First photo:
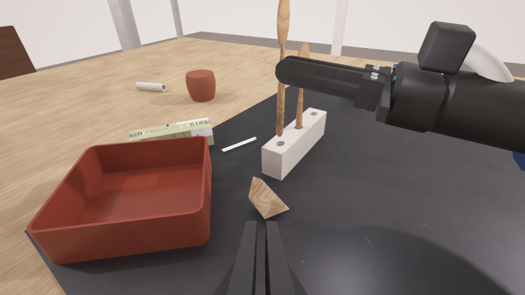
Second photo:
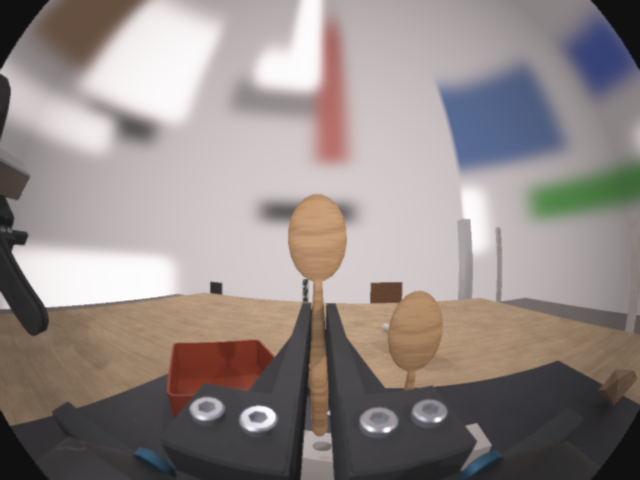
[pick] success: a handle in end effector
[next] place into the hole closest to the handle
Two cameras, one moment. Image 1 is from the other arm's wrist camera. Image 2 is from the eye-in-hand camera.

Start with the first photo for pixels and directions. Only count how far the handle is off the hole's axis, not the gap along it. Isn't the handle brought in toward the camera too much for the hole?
Yes
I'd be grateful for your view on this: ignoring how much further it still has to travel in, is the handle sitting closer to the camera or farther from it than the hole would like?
closer
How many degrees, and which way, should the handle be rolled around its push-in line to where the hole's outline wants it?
11° clockwise.
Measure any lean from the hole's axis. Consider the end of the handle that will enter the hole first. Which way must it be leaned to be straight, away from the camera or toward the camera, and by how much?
Toward the camera, 2°
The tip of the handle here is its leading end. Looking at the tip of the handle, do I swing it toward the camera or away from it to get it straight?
Toward
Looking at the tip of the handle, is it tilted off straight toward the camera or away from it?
Away
